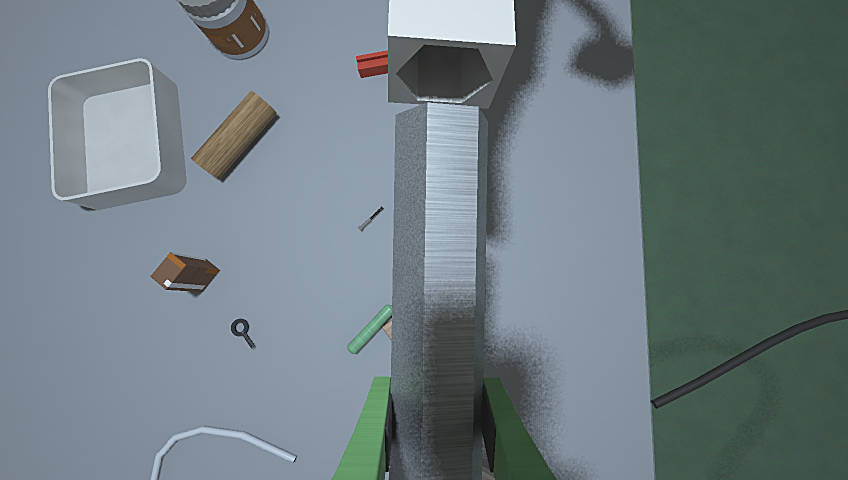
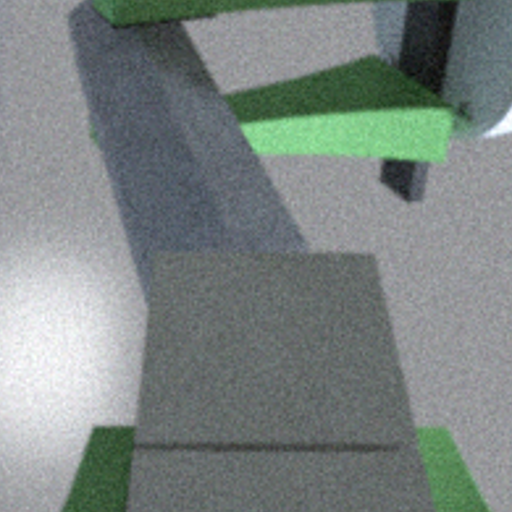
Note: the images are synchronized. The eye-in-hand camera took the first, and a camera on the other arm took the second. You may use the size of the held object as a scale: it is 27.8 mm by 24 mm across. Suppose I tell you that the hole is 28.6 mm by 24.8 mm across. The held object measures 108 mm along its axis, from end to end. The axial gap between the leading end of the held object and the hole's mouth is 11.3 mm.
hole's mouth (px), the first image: [444, 76]
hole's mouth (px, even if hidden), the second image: [262, 352]
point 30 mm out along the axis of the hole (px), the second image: [255, 234]
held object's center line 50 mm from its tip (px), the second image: [168, 145]
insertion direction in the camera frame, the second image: [-0.01, 0.40, -0.92]
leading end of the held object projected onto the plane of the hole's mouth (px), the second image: [236, 352]
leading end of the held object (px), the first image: [442, 118]
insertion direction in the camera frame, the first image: [0.02, -0.97, 0.25]
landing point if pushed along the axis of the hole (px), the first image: [442, 84]
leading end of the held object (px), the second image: [235, 303]

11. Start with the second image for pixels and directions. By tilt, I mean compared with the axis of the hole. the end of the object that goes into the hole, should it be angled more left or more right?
left

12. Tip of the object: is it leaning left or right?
Right.

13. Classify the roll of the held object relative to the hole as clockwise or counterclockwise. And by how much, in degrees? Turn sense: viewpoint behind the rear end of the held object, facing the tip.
clockwise, 6 degrees
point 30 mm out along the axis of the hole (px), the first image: [444, 172]

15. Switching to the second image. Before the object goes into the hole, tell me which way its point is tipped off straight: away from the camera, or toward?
Away

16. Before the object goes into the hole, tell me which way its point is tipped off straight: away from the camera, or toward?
Away

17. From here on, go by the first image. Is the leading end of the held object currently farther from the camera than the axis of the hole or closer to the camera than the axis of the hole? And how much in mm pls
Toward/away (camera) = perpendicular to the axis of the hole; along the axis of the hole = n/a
farther, 3.5 mm

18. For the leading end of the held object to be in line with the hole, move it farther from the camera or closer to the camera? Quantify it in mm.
closer, 3.5 mm

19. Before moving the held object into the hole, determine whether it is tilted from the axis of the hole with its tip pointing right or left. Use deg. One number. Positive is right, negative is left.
1
